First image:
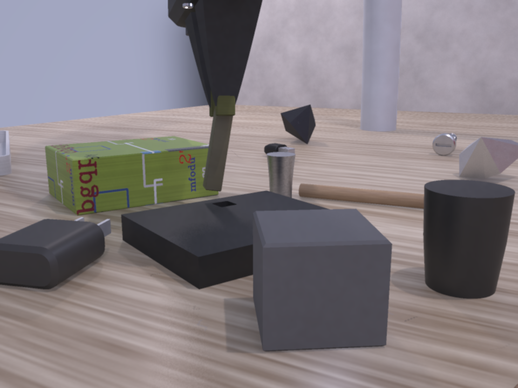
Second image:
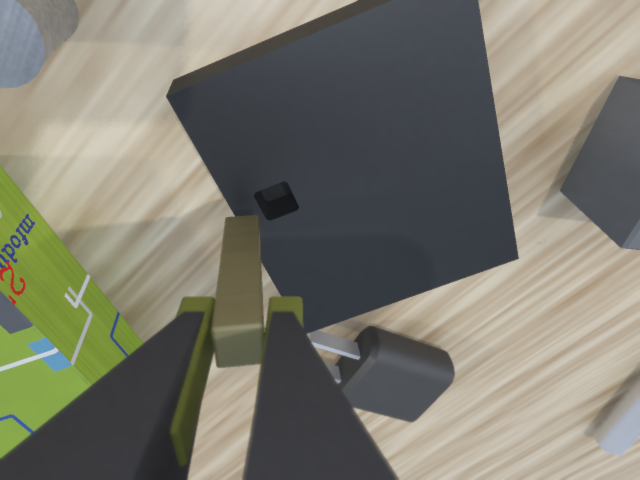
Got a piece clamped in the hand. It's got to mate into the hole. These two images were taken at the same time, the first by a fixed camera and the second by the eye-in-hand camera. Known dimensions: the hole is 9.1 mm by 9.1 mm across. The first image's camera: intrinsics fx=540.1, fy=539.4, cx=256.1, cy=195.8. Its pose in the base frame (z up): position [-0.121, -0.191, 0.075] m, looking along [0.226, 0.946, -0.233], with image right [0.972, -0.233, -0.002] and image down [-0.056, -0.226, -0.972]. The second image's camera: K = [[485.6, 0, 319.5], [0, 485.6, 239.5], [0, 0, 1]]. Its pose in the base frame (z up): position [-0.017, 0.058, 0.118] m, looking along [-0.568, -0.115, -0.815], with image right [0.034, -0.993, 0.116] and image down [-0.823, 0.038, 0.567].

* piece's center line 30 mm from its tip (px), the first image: [221, 128]
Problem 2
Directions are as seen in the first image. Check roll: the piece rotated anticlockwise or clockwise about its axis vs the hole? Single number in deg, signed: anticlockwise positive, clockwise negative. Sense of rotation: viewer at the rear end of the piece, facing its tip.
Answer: -21
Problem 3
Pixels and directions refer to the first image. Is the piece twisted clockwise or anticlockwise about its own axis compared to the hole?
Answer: clockwise
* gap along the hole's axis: 5.6 mm
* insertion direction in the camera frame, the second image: [-0.12, -0.57, 0.82]
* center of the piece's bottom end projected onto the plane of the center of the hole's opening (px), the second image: [243, 218]
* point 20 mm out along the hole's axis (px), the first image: [223, 162]
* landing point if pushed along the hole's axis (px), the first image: [212, 200]
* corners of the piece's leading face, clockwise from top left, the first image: [203, 186], [217, 188], [220, 191], [206, 190]
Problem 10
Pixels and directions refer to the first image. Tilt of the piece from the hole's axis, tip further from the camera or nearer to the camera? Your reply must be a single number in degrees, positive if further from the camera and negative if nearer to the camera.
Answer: -1
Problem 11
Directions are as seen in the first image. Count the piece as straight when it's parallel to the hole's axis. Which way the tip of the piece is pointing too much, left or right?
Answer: It points too much to the left.
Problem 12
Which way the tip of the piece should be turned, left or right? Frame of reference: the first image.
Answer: It should be turned to the right.
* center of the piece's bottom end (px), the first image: [211, 189]
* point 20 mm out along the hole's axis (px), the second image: [280, 247]
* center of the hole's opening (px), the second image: [276, 201]
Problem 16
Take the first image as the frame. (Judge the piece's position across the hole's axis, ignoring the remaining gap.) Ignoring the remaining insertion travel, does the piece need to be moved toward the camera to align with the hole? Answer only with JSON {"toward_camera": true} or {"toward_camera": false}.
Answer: {"toward_camera": true}
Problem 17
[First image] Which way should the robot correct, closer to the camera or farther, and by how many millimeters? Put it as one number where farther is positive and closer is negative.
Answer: -7.7 mm
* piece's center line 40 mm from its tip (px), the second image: [239, 324]
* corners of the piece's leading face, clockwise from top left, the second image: [227, 218], [256, 216], [258, 242], [229, 244]
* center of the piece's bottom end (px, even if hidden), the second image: [243, 230]
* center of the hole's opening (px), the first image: [224, 203]
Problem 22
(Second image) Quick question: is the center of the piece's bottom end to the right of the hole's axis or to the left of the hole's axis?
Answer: left
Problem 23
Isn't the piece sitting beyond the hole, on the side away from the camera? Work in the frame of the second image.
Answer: Yes
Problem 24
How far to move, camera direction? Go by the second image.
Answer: 4.7 mm toward the camera.
